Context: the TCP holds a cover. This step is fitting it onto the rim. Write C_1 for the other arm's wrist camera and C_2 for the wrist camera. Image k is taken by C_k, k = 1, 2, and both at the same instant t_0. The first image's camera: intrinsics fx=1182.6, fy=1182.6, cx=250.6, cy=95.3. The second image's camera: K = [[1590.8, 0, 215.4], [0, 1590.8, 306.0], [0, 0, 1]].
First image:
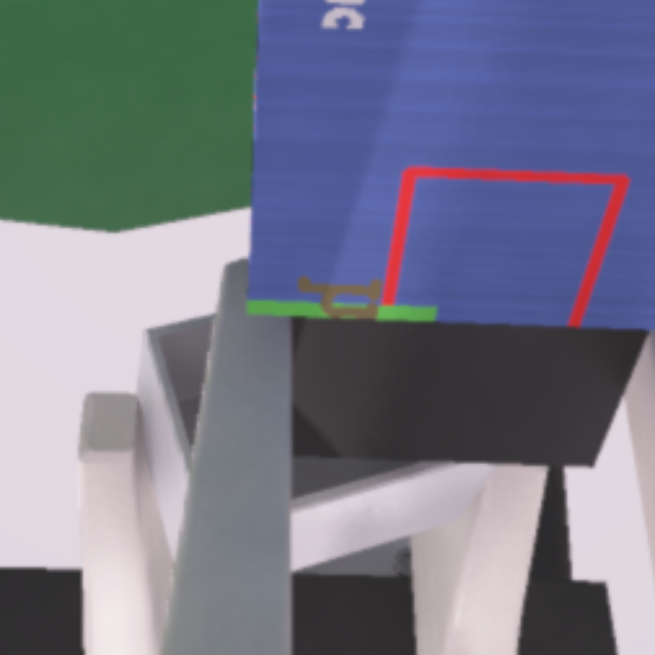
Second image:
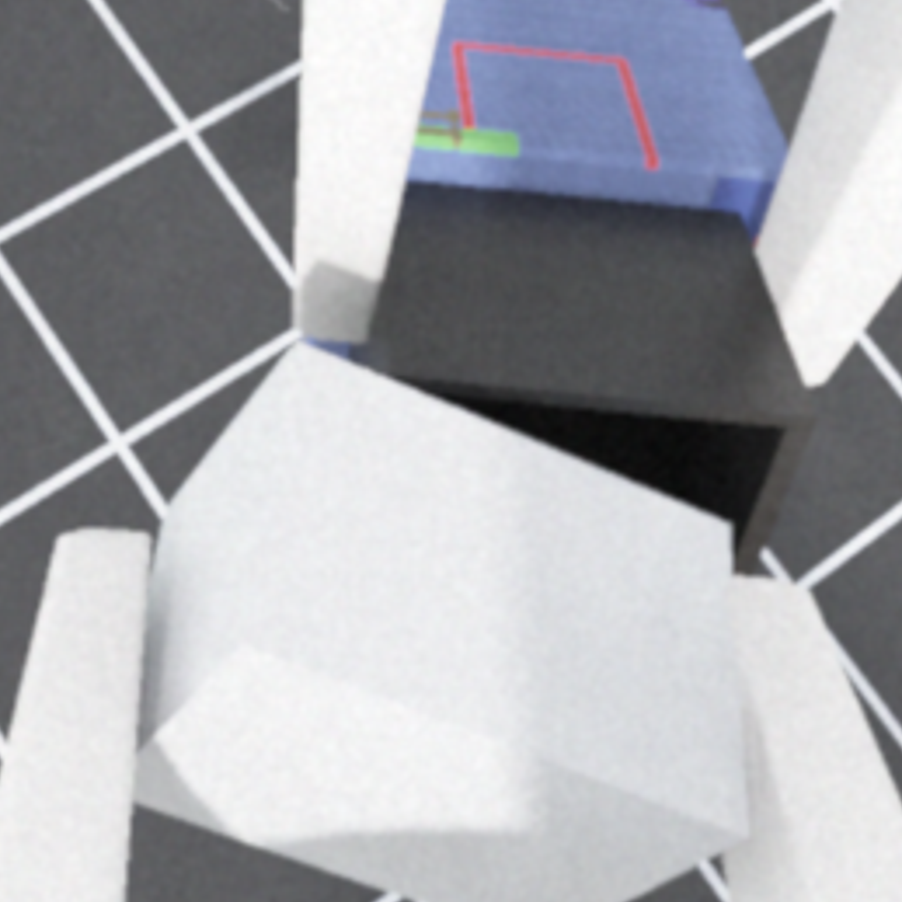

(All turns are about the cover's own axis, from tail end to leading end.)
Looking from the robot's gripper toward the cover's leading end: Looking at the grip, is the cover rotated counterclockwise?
no

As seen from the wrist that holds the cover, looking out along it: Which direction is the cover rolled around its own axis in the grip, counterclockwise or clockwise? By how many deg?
clockwise, 19 degrees

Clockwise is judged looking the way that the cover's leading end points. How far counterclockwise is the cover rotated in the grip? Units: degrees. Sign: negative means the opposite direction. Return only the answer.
-19

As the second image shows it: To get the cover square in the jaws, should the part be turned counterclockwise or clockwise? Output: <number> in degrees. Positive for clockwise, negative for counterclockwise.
-19
